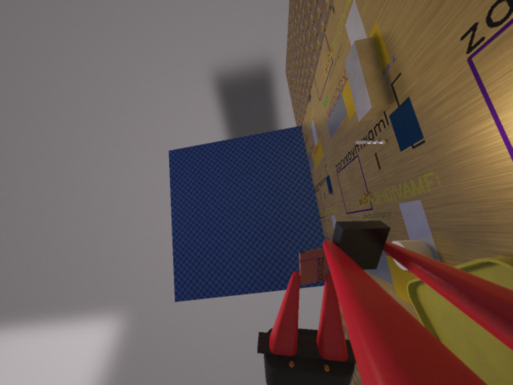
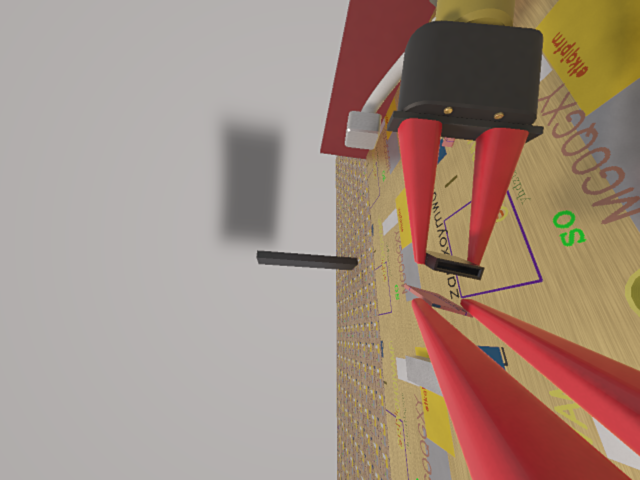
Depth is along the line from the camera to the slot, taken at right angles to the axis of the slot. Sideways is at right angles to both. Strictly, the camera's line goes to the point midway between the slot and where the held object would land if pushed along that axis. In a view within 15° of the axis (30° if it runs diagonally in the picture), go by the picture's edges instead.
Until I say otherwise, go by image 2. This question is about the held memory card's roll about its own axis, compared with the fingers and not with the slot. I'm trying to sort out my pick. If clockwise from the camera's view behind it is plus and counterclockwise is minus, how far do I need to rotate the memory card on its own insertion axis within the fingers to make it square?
-16°
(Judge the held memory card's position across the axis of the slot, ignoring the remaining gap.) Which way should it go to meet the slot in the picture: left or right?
Right
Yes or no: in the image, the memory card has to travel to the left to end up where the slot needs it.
No
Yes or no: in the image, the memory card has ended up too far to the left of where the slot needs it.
Yes
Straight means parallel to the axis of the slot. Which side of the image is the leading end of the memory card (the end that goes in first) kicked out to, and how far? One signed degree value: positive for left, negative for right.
8°
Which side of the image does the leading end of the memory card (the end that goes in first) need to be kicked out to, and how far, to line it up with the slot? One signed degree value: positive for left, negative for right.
-8°
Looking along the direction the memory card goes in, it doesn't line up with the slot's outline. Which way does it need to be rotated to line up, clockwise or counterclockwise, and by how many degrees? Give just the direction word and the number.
counterclockwise 5
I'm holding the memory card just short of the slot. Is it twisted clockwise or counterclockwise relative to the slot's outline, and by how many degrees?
Clockwise, 5 degrees.
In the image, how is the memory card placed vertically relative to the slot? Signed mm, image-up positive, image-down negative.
-14.6 mm
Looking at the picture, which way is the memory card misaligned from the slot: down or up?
Down
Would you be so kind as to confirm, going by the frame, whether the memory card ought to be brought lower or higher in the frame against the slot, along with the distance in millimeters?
Higher, 14.6 mm
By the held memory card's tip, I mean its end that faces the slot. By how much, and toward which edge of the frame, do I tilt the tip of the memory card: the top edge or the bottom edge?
3° toward the top edge
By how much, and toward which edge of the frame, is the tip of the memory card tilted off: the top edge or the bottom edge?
3° toward the bottom edge
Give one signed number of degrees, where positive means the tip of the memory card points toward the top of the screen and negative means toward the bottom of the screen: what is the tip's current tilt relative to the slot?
-3
